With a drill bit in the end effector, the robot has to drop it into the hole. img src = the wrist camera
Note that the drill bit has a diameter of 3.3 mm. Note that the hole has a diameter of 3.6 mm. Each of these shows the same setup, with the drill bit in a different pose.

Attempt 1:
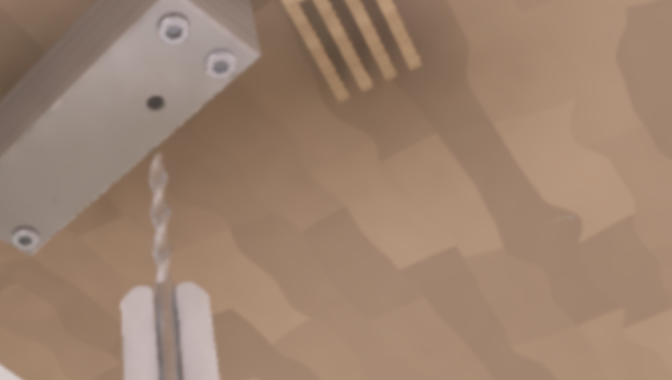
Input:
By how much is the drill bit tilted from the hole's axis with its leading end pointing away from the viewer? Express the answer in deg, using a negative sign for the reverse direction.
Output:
0
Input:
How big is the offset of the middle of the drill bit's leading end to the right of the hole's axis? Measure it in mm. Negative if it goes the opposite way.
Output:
-0.2
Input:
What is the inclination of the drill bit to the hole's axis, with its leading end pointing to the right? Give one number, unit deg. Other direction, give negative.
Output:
0
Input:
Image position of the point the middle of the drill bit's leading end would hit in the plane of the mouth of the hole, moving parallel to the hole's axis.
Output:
(152, 71)
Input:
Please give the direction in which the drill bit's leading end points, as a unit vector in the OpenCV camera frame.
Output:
[0.00, -0.71, 0.70]

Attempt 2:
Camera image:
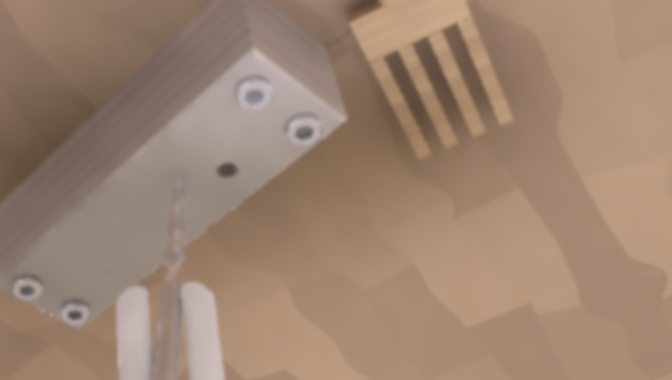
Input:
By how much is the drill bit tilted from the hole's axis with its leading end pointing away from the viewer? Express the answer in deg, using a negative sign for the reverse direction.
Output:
10
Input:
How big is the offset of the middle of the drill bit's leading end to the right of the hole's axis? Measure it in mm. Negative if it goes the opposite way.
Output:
-8.1
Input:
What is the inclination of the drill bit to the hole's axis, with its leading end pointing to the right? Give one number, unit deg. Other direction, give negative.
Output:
6
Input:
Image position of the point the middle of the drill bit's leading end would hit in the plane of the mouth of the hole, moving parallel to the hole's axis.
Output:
(180, 173)
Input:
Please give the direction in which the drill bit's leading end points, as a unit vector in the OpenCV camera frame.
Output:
[0.11, -0.59, 0.80]

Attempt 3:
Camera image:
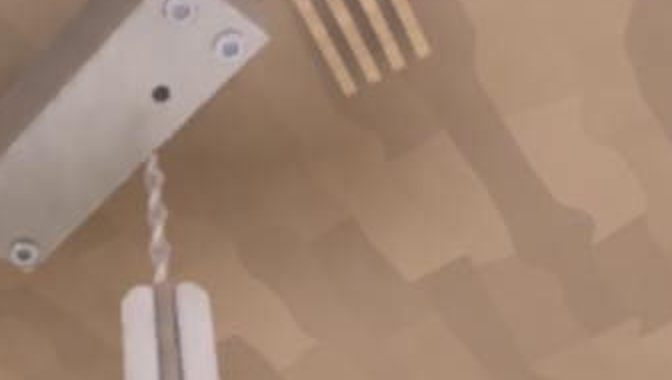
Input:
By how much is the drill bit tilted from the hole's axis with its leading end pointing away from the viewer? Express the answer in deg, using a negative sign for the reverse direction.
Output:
-5
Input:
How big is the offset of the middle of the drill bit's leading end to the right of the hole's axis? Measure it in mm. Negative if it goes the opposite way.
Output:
-3.4
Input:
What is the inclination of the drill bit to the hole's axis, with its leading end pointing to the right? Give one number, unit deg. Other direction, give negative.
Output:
3
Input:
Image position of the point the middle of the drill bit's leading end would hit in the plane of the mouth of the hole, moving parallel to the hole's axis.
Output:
(143, 101)
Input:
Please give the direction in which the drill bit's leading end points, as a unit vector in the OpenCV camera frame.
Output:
[-0.02, -0.71, 0.70]

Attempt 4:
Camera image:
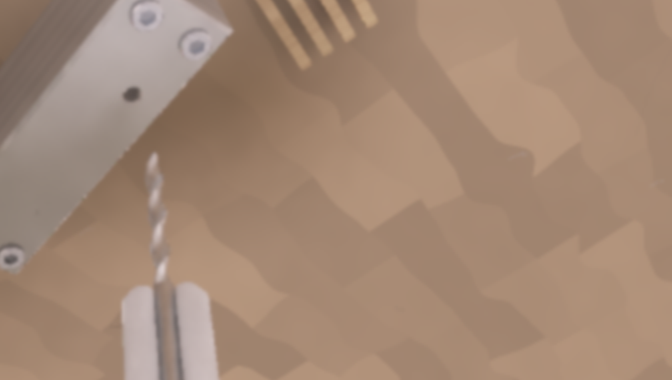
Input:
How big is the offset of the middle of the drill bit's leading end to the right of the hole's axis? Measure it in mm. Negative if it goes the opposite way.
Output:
-0.5
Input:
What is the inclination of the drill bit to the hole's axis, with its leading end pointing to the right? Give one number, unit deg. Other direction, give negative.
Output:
10
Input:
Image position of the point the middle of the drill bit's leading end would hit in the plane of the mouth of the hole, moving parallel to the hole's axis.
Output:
(125, 84)
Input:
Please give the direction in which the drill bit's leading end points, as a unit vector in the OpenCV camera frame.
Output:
[-0.02, -0.71, 0.70]

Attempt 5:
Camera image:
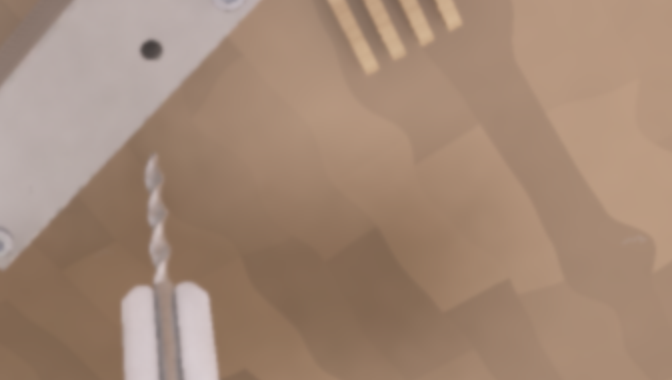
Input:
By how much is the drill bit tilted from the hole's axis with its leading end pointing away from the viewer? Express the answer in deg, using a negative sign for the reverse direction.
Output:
-12
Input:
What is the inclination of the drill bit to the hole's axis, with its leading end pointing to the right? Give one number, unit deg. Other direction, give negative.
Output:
2
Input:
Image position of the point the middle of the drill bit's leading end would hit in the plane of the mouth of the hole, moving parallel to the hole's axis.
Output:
(152, 154)
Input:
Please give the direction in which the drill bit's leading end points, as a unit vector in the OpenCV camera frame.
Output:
[-0.02, -0.71, 0.70]

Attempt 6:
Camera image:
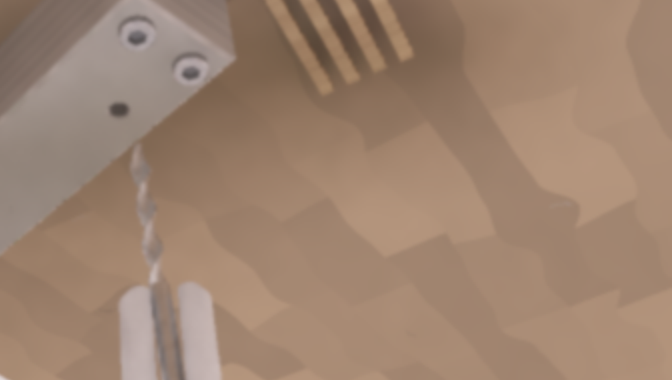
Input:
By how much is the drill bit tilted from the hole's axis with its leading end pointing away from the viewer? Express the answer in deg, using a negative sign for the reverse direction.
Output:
0
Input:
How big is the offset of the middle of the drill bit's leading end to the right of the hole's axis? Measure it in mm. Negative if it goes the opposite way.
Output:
2.8
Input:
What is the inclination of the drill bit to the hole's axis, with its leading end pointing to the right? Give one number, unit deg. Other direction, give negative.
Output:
-4
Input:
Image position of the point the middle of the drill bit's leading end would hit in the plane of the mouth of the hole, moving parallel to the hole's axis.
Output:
(135, 111)
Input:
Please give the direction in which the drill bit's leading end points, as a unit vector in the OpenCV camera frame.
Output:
[-0.09, -0.77, 0.64]

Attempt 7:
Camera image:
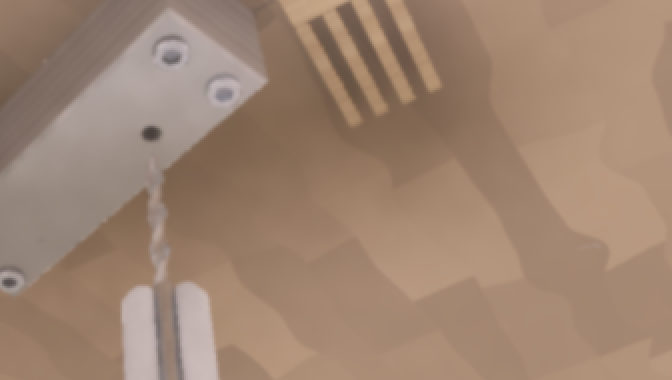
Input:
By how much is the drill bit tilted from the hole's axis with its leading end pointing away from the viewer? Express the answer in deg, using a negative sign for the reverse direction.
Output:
0
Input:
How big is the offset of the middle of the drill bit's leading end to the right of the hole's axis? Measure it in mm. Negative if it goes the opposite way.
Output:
0.0
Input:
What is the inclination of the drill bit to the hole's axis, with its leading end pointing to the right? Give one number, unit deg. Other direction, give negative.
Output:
0
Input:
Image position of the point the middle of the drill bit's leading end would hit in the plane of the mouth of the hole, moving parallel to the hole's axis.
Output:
(151, 134)
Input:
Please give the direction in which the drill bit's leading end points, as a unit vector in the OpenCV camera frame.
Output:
[-0.02, -0.71, 0.70]

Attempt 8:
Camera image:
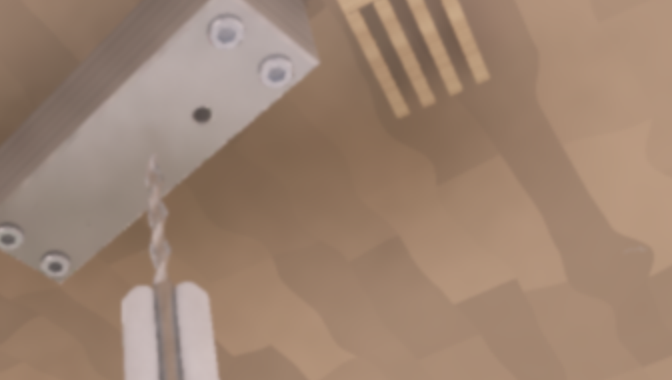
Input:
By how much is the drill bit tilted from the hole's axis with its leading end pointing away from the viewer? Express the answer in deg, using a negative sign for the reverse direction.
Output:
-3
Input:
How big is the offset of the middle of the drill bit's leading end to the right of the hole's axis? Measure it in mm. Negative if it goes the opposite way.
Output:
-9.2
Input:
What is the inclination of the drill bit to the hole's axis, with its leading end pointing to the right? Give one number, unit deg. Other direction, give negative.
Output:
-1
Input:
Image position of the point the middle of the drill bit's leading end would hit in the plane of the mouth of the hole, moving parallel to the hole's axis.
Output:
(151, 122)
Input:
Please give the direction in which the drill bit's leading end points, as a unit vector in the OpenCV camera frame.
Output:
[-0.02, -0.71, 0.70]
